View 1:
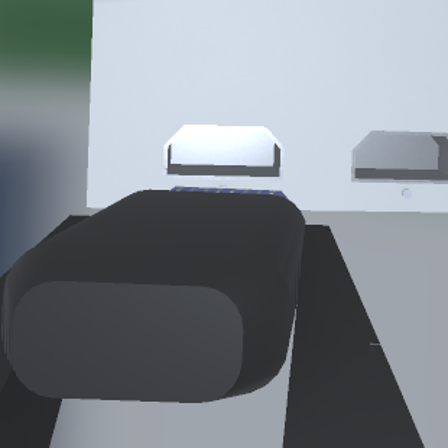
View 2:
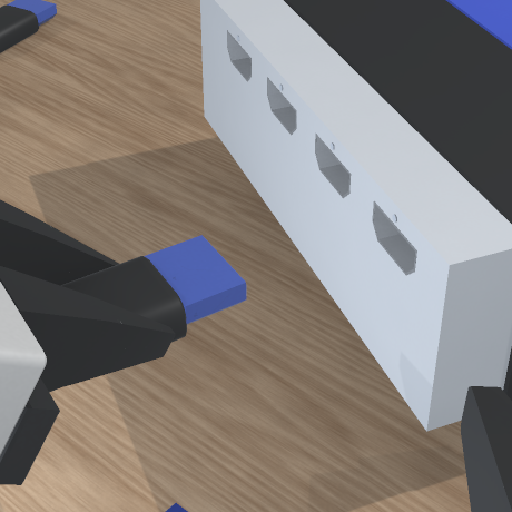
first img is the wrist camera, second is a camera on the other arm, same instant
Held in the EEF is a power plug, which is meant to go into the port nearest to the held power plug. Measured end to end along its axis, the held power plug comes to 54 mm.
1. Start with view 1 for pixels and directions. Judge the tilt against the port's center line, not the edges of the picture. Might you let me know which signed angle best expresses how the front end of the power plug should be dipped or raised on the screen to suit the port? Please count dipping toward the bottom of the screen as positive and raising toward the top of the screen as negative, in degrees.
-2°

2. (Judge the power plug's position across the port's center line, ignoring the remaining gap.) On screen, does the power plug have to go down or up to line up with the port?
Up

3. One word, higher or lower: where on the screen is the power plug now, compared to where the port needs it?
lower

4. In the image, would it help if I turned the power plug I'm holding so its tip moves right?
No

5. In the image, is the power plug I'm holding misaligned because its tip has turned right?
Yes
